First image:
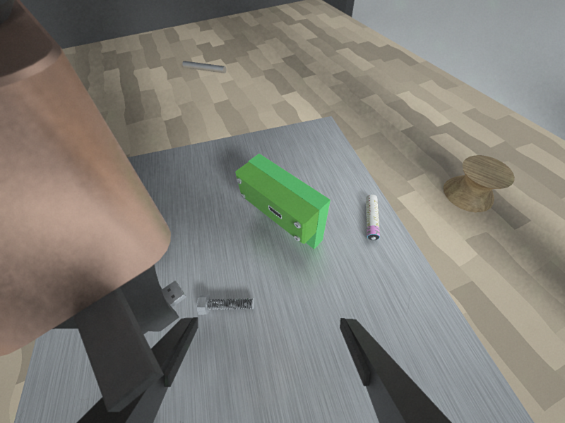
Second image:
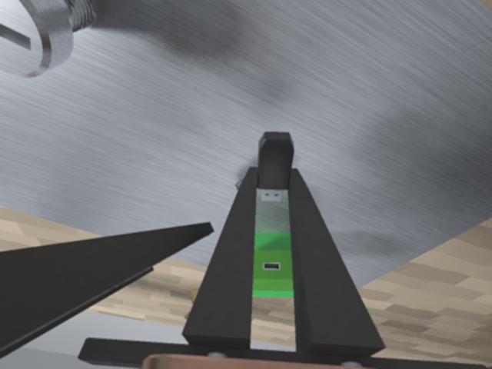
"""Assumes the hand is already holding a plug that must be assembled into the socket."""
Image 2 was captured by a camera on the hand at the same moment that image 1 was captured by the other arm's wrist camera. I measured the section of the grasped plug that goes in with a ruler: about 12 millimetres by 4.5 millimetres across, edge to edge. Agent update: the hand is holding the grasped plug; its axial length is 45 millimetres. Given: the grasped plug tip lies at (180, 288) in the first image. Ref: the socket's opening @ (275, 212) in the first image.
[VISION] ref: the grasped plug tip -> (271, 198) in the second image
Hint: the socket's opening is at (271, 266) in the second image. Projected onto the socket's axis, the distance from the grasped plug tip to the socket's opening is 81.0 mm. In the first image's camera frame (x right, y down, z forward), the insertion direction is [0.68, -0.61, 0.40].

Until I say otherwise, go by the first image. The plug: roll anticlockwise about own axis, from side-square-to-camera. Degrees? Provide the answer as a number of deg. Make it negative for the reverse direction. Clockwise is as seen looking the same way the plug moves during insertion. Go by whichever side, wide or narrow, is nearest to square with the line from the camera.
29
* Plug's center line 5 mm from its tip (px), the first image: (173, 293)
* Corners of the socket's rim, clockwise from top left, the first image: (268, 205), (280, 214), (281, 218), (269, 209)
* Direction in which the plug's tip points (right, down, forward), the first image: [0.75, -0.51, 0.41]
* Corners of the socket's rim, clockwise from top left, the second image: (264, 263), (279, 263), (279, 268), (264, 268)
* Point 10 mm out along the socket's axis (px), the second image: (271, 259)
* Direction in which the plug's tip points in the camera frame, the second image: [0.01, 0.70, 0.72]
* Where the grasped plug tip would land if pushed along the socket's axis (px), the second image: (274, 268)
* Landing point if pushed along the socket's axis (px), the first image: (272, 208)
